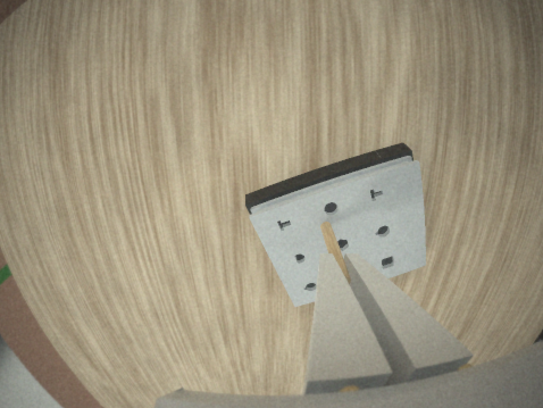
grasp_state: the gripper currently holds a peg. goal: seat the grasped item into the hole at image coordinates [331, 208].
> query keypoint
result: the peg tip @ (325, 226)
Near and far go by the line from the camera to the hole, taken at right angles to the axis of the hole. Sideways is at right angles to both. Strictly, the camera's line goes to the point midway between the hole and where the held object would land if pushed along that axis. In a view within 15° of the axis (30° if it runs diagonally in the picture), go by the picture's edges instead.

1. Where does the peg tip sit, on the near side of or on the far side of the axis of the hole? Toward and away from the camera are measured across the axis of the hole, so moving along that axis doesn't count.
Far side
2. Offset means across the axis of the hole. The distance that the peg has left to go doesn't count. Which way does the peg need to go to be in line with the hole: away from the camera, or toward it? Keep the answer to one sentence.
It needs to go toward the camera.
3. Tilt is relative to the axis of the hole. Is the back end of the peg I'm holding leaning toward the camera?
No.
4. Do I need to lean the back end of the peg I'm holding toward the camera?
Yes.
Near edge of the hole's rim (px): (328, 202)
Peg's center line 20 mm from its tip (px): (332, 246)
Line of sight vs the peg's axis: 37°
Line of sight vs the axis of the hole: 29°
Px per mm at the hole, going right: 1.6
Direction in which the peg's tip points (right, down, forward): [-0.04, -0.64, 0.77]
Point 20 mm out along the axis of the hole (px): (338, 224)
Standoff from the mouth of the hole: 3 mm
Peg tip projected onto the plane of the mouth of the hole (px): (324, 223)
